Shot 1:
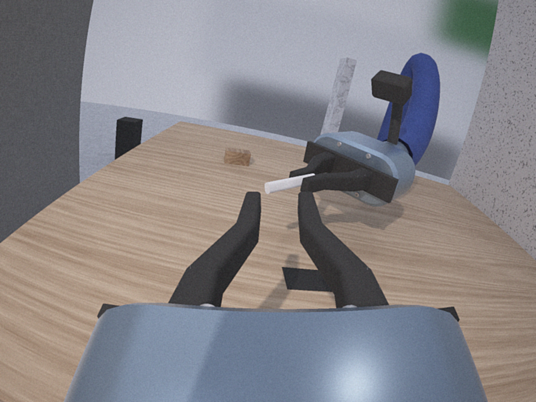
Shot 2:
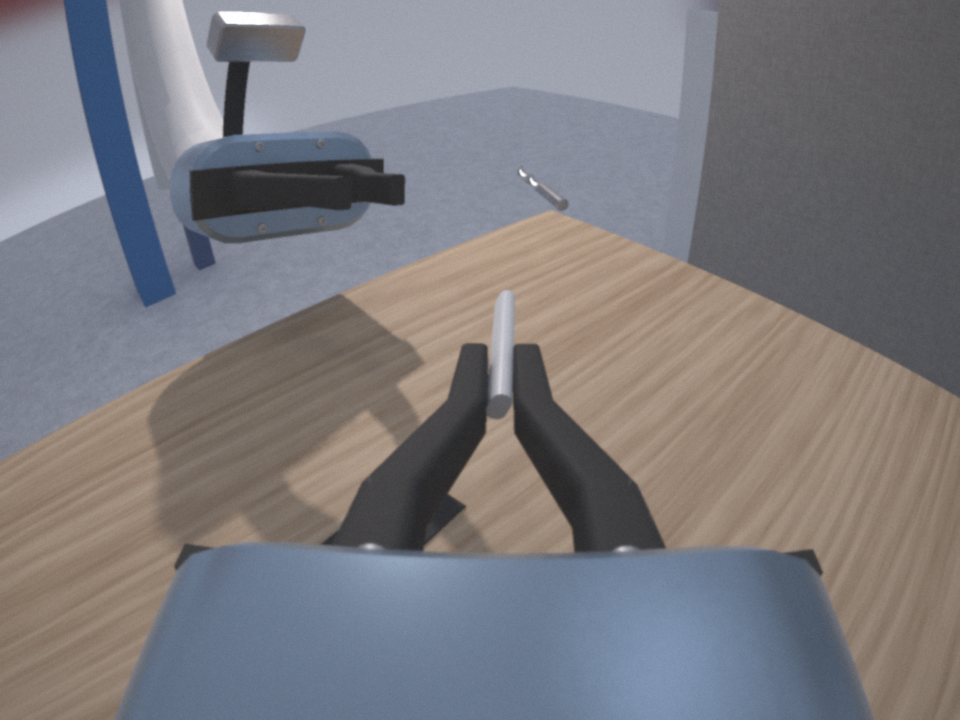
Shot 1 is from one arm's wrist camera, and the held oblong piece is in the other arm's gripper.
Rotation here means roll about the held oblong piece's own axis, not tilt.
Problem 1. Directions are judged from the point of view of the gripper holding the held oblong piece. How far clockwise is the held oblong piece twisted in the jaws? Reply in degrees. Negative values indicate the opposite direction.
24
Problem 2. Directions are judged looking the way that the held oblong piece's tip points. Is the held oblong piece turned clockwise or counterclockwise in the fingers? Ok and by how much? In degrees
24 degrees clockwise
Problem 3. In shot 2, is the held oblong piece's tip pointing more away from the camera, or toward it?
Away
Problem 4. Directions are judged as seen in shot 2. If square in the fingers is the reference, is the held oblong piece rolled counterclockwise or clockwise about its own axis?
Clockwise
